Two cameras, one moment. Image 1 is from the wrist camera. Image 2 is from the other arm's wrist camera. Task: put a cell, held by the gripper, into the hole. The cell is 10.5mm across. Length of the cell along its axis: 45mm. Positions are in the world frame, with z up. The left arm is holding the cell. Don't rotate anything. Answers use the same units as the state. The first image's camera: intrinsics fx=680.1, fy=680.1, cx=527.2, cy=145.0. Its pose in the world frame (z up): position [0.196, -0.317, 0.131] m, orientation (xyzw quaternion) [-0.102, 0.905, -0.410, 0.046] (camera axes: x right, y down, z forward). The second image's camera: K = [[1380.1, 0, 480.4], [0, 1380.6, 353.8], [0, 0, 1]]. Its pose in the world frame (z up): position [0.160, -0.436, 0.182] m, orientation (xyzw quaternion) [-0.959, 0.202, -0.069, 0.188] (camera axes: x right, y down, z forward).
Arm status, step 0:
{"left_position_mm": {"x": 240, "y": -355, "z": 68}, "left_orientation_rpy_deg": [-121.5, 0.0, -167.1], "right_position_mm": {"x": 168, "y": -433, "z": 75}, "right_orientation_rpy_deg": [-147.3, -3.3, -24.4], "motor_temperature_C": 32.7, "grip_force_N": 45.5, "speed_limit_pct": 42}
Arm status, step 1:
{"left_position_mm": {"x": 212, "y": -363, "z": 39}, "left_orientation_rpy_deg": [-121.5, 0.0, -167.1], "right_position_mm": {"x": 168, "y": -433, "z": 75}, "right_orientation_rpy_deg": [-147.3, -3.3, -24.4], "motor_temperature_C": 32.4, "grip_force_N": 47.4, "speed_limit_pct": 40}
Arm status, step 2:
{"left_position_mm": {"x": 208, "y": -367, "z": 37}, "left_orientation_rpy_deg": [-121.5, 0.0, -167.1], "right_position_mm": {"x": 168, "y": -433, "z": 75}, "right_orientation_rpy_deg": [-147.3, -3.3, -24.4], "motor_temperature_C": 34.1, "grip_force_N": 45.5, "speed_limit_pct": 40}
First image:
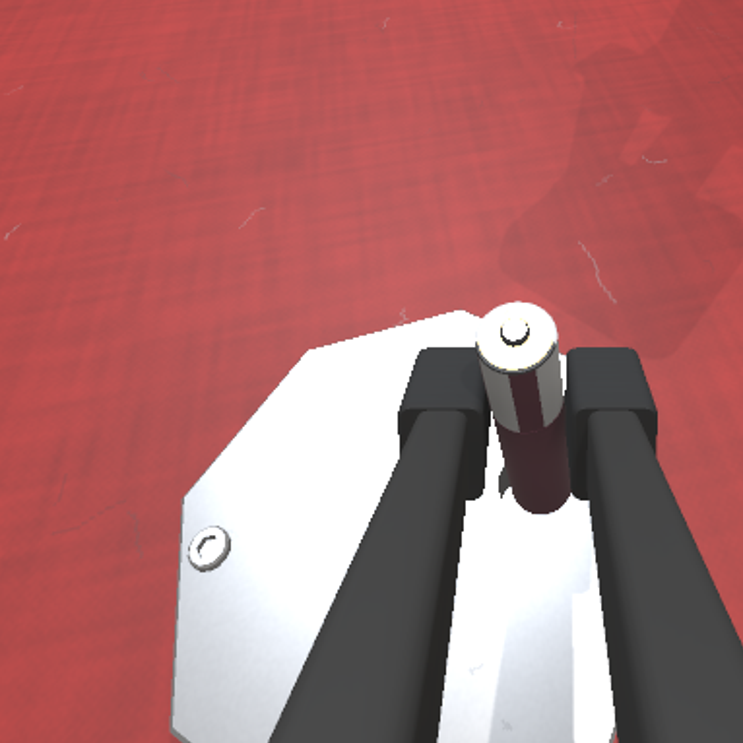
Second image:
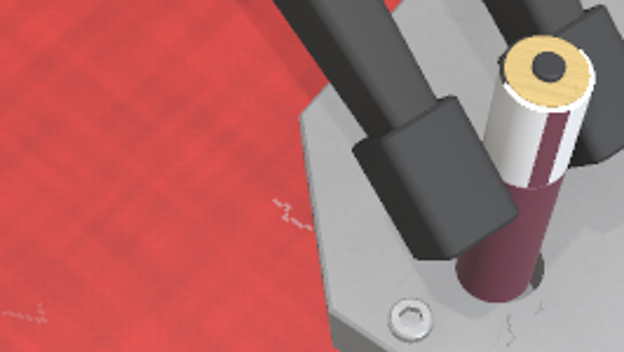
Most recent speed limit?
40%

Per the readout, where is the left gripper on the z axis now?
37

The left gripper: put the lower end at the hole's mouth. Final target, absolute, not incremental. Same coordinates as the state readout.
{"x": 210, "y": -367, "z": 36}

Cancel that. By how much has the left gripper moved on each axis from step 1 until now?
{"x": -4, "y": -4, "z": -2}
